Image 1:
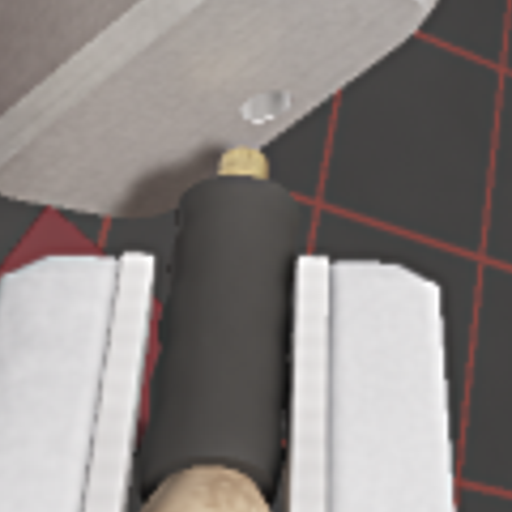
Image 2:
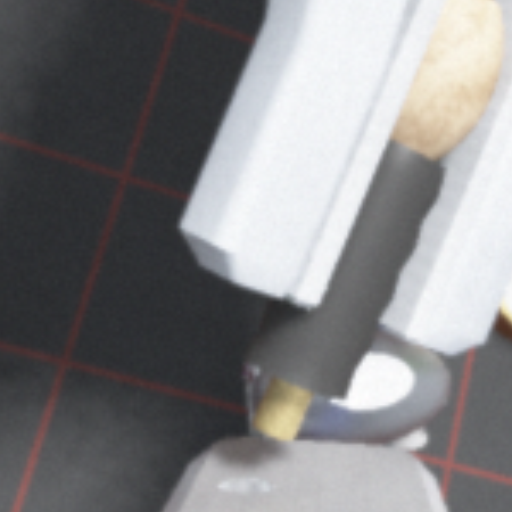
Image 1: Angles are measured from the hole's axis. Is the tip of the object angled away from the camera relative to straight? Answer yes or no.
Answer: yes

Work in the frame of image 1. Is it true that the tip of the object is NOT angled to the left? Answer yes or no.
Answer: yes

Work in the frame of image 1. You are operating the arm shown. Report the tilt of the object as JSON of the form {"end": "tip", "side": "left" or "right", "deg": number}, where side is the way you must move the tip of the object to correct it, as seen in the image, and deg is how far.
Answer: {"end": "tip", "side": "left", "deg": 14}

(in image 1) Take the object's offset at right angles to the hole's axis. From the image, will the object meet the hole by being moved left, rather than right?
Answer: No

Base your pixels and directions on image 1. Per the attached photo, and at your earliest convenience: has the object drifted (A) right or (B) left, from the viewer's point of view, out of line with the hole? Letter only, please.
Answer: B
